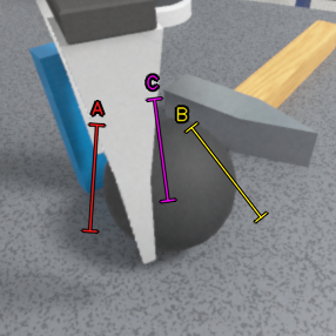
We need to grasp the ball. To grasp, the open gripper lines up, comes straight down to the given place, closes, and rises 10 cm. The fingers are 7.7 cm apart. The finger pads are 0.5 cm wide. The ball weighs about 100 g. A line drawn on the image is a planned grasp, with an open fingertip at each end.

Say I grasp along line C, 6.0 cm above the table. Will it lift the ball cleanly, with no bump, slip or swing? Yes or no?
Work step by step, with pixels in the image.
Open fingertips: (154, 99) and (168, 200)
Way in: clear.
The fingers overlap it by 0.9 cm from their tips.
They meet a corner or a slope.
That's too steep for friction to hold.
Answer: No
